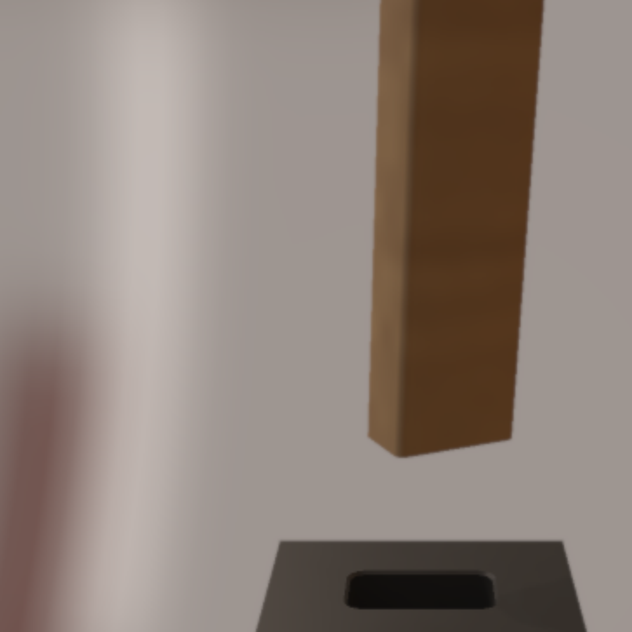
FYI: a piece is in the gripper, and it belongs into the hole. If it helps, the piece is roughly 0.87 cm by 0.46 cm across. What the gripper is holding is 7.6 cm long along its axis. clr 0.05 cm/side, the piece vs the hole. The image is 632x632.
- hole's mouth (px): [421, 589]
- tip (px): [440, 436]
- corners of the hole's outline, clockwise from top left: [350, 571], [491, 571], [496, 607], [346, 607]
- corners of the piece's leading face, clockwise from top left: [364, 434], [478, 416], [515, 439], [398, 459]
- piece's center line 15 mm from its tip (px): [452, 205]
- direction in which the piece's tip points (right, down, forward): [-0.04, 0.92, 0.38]
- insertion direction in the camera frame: [0.00, 0.94, 0.34]
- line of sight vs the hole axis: 64.9°
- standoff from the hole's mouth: 10.1 mm
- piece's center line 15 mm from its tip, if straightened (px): [441, 203]
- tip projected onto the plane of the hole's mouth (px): [439, 578]
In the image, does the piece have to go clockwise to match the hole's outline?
Yes.
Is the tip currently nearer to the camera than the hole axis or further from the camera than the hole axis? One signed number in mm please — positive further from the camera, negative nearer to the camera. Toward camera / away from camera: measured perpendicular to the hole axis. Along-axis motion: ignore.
+1.8
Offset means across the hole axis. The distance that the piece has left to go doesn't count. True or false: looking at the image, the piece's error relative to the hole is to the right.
True
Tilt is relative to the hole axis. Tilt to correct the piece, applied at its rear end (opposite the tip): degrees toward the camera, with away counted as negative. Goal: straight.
-2.7°
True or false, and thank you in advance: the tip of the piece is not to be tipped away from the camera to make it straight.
True
